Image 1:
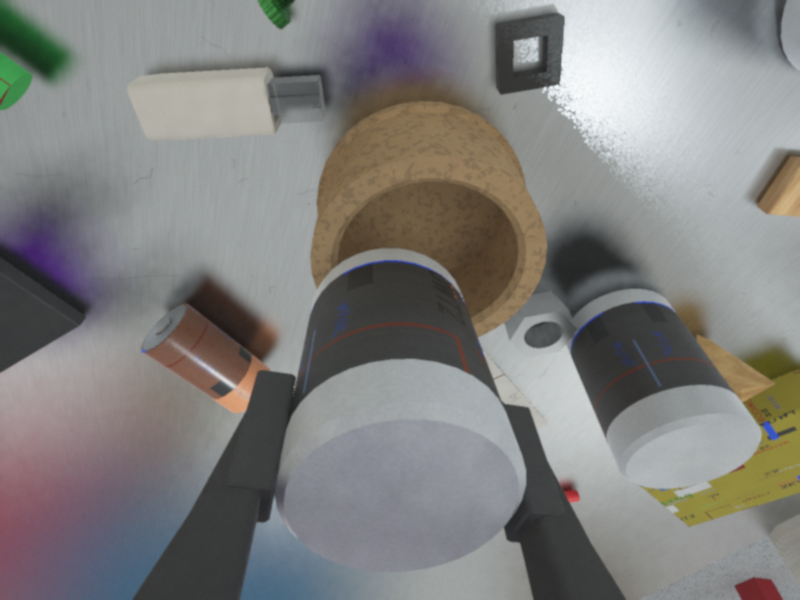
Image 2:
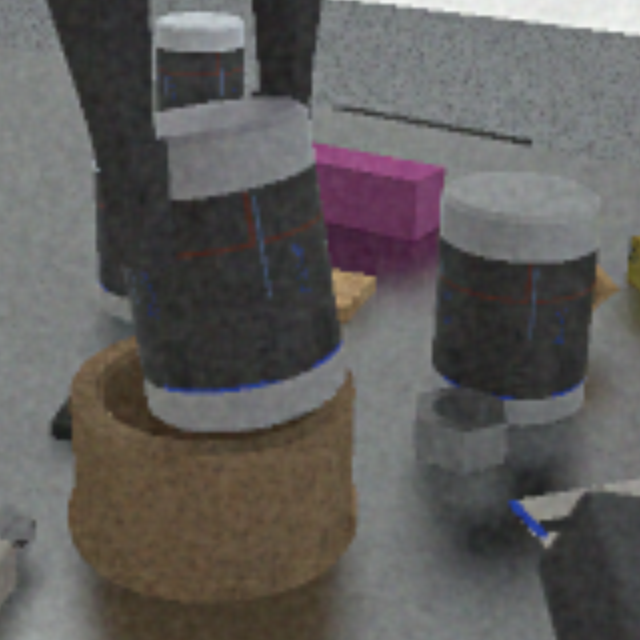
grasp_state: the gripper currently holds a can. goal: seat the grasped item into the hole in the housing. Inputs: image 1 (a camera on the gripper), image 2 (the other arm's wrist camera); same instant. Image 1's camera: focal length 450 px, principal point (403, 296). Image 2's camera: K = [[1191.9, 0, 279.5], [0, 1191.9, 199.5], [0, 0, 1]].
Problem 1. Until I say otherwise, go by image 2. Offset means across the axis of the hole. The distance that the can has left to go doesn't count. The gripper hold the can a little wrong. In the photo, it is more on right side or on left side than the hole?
Right side

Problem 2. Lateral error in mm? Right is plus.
9 mm

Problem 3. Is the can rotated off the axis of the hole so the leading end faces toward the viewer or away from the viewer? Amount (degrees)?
Toward, 6°

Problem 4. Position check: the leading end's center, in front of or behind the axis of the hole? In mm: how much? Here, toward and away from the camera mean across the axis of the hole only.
In front, 17 mm

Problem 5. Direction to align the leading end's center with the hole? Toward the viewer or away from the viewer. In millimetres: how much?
Away, 17 mm

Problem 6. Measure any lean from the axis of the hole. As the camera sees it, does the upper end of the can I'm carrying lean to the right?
No

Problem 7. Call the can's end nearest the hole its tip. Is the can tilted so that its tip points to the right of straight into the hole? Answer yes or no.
yes

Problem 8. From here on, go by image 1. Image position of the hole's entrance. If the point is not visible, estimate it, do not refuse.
(428, 268)

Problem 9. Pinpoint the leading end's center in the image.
(388, 315)

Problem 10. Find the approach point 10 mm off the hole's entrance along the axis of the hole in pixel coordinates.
(431, 288)

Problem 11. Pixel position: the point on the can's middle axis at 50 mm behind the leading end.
(397, 431)

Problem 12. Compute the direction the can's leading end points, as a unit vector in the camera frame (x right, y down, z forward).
[-0.07, -0.49, 0.87]

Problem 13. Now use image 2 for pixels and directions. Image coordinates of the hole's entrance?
(213, 382)

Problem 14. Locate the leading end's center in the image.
(248, 392)

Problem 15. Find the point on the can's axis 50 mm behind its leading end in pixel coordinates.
(215, 195)

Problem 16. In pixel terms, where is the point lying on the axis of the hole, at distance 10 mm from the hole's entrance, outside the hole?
(213, 347)

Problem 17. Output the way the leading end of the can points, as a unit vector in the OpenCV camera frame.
[0.15, 0.96, 0.22]

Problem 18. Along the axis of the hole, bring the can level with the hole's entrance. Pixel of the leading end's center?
(248, 413)

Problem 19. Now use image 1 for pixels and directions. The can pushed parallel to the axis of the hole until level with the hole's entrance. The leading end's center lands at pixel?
(388, 303)

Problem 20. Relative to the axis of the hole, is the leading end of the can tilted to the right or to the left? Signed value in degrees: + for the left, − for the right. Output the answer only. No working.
+3

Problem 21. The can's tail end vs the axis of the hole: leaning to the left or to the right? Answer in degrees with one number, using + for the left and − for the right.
-3
